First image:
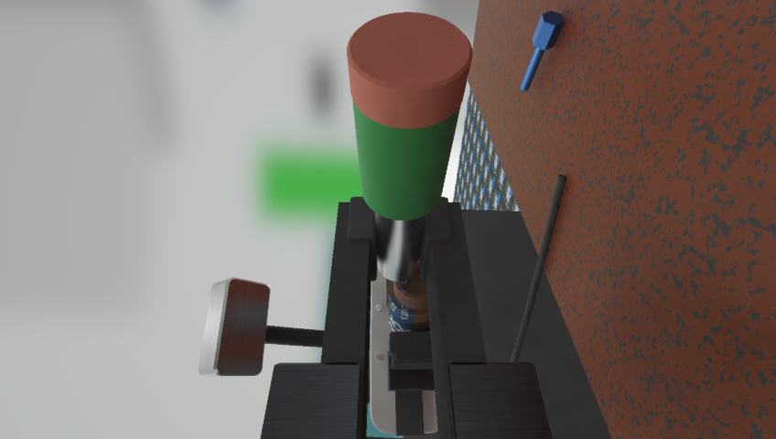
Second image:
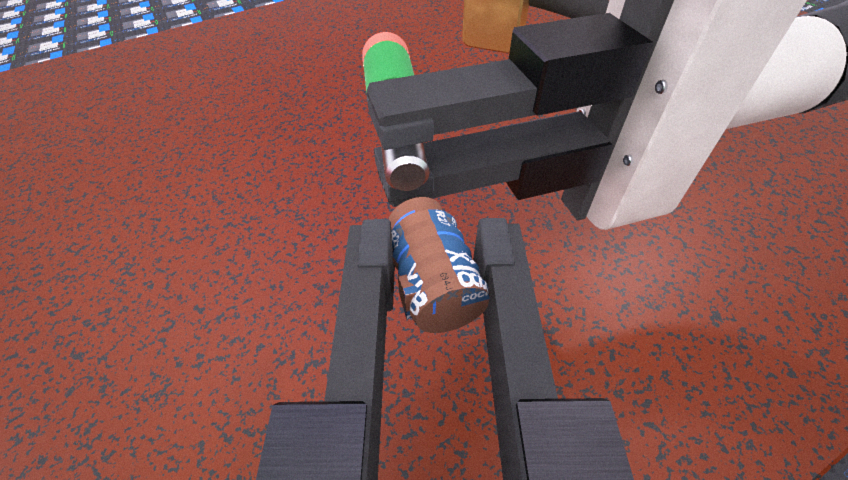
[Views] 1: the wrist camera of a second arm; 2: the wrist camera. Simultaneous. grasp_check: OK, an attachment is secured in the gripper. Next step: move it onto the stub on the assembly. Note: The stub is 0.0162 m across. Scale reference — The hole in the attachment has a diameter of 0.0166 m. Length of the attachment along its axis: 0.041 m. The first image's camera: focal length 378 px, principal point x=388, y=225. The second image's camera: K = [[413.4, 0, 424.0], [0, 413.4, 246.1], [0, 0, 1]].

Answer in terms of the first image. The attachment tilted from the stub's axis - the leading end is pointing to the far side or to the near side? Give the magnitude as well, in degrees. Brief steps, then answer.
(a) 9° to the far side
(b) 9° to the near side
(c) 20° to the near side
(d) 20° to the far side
Leading end at x=417, y=278
30 mm back along its center line: x=414, y=311
If it were straight, that would be at x=413, y=302
The difference has a component of 9.0 px to the near side
At about 1.96 px/mm, that's 9.0 / 1.96 = 4.6 mm
Its tail end leans asin(4.6 / 30) = 9° that way, so its leading end points to the far side
So: a

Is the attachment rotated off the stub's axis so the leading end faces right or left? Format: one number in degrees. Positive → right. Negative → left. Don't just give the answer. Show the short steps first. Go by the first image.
Leading end at x=417, y=278
30 mm back along its center line: x=414, y=311
If it were straight, that would be at x=413, y=302
The difference has a component of 1.5 px right
At about 2.04 px/mm, that's 1.5 / 2.04 = 0.7 mm
Its tail end leans asin(0.7 / 30) = 1° that way, so its leading end points left
So: -1

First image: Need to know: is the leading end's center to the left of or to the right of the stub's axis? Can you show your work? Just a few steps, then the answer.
Leading end at x=417, y=278, stub at x=397, y=264
Gap along the axis ≈ 12.1 mm
Pushed straight on, it lands at x=419, y=266
Its miss has a component of 22.0 px right
Scale that way ≈ 2.5 px/mm
Offset = 22.0 / 2.5 = 8.8 mm
So: Right

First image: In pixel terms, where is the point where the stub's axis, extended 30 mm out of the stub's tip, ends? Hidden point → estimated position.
x=396, y=291

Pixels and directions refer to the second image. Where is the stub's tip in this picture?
x=407, y=177

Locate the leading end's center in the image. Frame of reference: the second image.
x=415, y=217

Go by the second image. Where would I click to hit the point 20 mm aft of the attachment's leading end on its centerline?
x=432, y=259

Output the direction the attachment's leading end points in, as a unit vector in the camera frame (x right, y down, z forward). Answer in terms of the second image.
[-0.30, -0.73, 0.61]

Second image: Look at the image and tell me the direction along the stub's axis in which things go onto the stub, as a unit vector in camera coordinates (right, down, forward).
[-0.14, -0.76, 0.64]

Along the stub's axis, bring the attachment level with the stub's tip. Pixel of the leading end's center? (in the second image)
x=411, y=195
